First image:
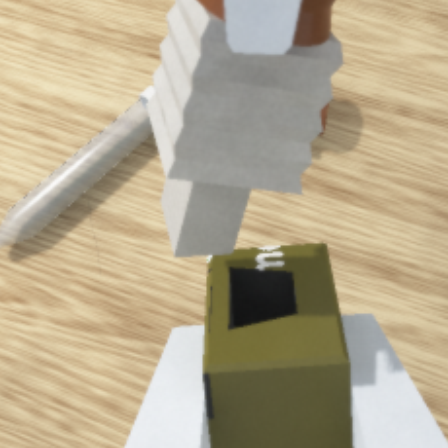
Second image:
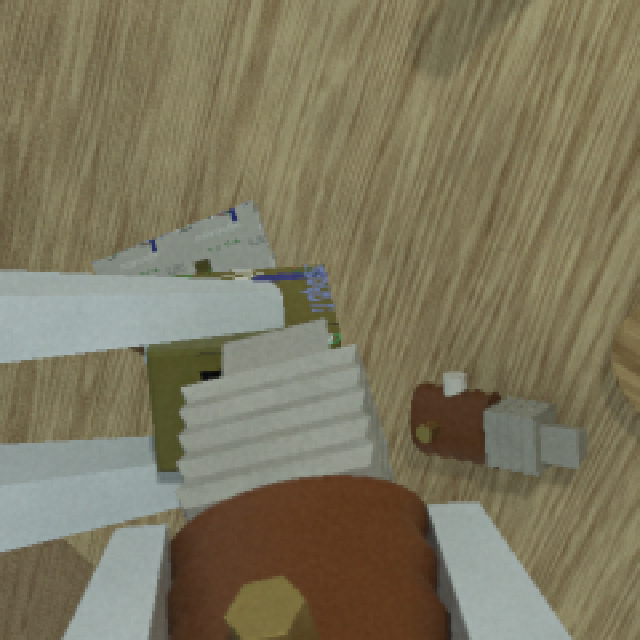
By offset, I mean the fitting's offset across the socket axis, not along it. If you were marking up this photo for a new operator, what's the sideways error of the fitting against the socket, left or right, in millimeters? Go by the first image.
Left, 10 mm

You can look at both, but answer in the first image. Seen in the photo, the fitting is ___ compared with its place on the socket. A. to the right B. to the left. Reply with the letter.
B

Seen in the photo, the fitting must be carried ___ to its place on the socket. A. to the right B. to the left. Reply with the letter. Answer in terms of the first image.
A

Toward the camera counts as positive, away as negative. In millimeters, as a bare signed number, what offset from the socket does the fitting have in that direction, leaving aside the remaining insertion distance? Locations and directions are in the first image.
-6

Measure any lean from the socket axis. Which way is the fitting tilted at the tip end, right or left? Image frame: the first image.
Left

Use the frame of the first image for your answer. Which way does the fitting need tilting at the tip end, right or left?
Right

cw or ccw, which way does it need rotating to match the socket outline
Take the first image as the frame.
cw
